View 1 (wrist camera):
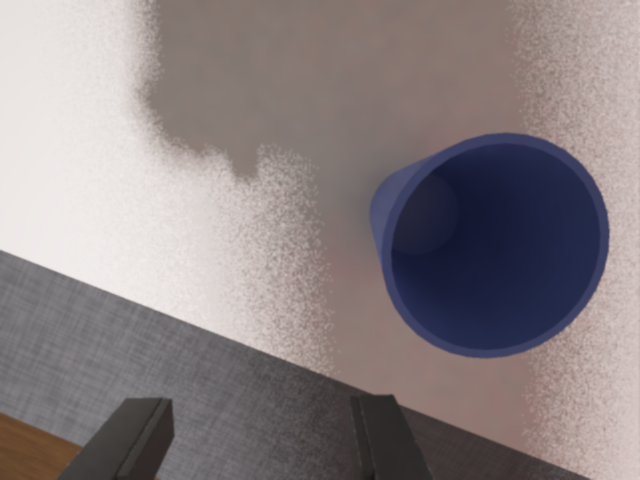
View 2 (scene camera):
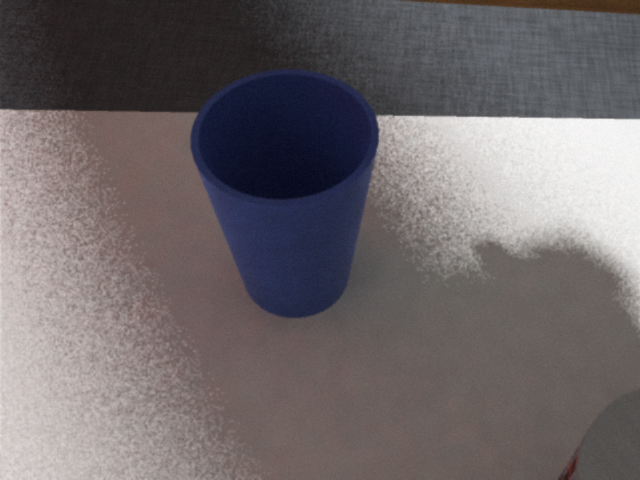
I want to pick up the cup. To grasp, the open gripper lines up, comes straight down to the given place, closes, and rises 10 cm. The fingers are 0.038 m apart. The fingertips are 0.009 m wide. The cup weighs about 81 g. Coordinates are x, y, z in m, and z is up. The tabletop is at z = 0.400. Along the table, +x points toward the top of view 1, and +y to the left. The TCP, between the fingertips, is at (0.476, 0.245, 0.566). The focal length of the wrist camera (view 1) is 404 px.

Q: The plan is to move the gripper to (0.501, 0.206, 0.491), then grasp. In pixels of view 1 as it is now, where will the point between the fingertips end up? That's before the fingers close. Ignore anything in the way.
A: (380, 238)

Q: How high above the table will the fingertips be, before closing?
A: 0.091 m

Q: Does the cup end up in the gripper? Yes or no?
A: Yes
